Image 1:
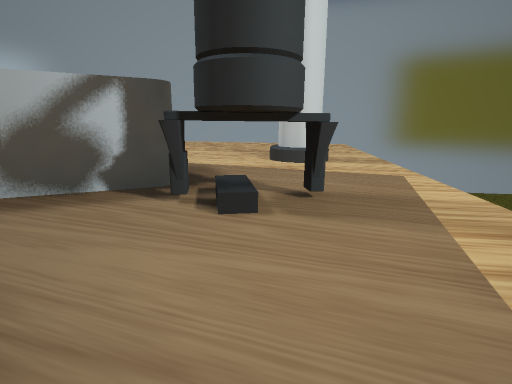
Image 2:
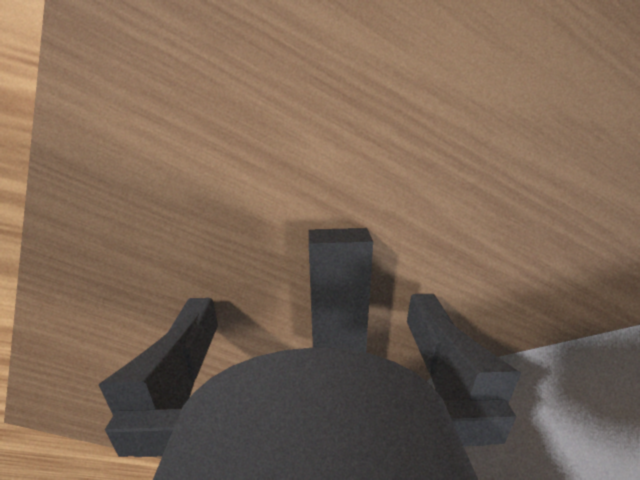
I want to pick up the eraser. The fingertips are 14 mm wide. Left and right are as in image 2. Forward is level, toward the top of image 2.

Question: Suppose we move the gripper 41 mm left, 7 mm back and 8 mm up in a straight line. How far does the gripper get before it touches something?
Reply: About 20 mm
